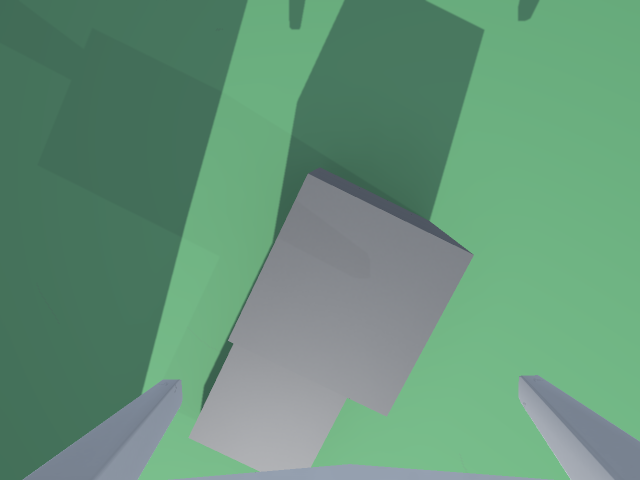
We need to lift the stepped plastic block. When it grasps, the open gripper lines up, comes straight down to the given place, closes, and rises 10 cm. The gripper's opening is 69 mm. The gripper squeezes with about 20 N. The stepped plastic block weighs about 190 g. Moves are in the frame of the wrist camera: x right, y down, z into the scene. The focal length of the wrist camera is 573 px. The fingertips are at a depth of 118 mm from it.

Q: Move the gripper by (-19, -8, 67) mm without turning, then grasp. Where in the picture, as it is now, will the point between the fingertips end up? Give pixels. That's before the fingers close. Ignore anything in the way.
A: (280, 309)

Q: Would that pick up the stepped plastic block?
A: No.
